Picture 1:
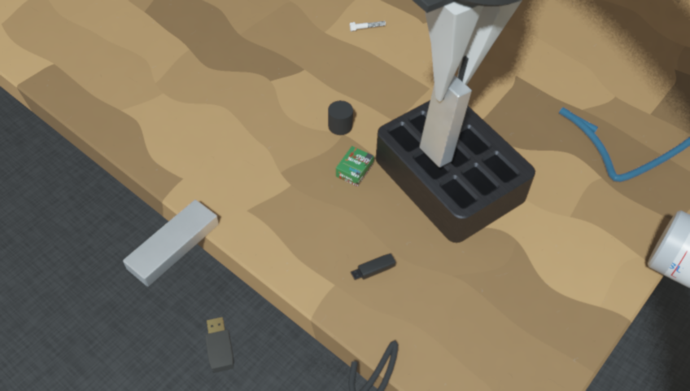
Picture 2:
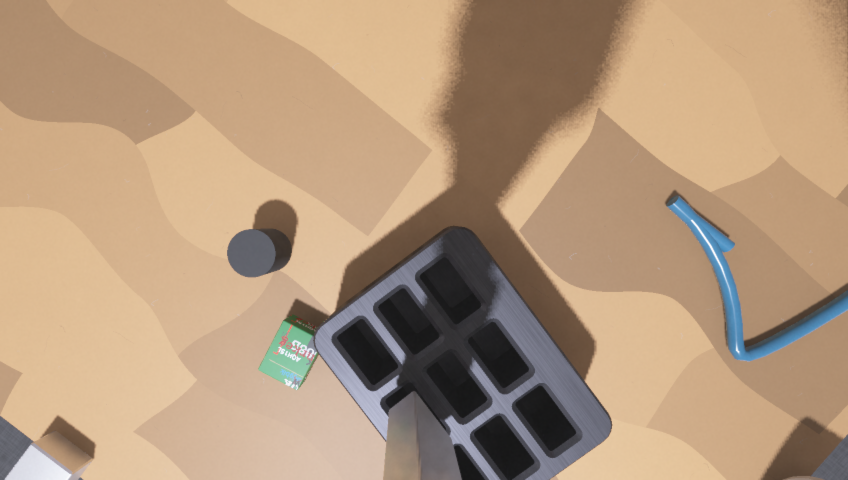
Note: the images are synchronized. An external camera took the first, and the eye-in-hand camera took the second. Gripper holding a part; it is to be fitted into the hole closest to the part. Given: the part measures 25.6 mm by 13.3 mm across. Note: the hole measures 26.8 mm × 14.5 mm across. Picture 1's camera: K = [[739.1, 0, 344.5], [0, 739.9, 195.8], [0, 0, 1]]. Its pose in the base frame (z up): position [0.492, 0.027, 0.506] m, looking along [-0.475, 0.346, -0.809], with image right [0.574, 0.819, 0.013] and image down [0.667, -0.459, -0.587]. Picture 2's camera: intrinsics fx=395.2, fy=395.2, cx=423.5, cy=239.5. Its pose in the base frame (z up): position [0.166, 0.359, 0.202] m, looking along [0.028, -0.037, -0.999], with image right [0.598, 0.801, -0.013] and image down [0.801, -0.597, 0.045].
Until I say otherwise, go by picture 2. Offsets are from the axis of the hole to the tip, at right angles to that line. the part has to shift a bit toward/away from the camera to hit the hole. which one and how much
away, 1.9 mm
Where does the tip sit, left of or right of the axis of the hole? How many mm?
right, 2.2 mm
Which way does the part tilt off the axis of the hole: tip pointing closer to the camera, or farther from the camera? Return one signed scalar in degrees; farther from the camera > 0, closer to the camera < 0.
4
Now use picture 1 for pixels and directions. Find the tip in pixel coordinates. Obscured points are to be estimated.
[435, 154]
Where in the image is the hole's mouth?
[431, 163]
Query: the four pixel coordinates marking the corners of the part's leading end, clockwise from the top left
[420, 147], [431, 142], [450, 161], [439, 166]
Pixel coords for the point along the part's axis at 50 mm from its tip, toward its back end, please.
[446, 109]
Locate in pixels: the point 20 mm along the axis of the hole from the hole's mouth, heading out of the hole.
[434, 147]
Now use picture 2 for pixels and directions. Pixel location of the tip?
[420, 424]
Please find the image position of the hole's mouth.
[415, 417]
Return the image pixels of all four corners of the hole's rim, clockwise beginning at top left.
[383, 402], [410, 382], [447, 432], [420, 451]
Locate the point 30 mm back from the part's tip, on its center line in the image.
[424, 465]
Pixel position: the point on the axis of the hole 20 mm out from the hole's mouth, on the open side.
[413, 443]
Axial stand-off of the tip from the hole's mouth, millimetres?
9.5 mm
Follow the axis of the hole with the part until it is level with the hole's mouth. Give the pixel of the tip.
[420, 413]
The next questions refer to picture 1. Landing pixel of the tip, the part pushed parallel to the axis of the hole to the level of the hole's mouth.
[434, 161]
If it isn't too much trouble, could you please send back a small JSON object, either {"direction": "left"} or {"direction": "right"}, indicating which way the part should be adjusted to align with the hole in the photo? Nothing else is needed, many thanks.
{"direction": "left"}
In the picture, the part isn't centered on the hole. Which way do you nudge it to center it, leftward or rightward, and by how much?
Leftward, 1.9 mm
